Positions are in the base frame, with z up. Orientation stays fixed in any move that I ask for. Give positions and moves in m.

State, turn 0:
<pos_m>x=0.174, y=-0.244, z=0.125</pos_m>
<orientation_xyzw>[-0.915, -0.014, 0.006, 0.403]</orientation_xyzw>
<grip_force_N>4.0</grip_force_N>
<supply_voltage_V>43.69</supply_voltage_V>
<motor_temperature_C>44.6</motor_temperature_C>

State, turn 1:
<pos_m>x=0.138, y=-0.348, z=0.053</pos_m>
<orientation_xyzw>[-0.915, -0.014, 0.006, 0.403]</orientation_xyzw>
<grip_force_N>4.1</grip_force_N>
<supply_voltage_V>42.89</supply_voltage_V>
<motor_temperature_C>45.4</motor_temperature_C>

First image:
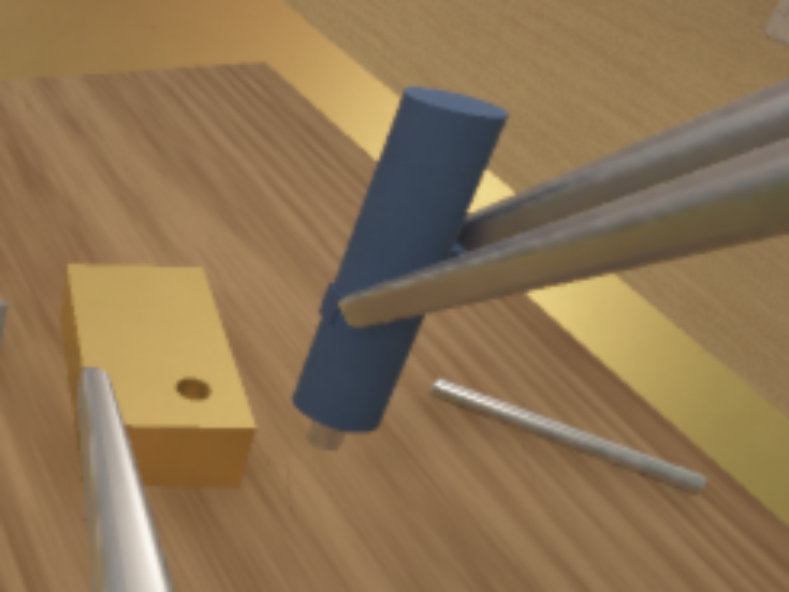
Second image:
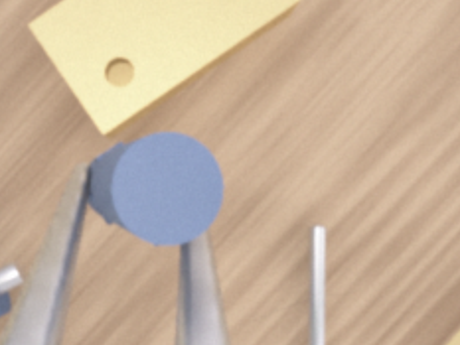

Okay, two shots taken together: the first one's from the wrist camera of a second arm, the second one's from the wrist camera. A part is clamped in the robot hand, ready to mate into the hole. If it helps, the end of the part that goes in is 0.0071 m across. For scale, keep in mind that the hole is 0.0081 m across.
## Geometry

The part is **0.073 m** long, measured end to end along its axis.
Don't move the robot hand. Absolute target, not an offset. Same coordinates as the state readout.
x=0.138, y=-0.348, z=0.053
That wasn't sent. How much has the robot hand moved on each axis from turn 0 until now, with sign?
x=-0.036, y=-0.104, z=-0.072
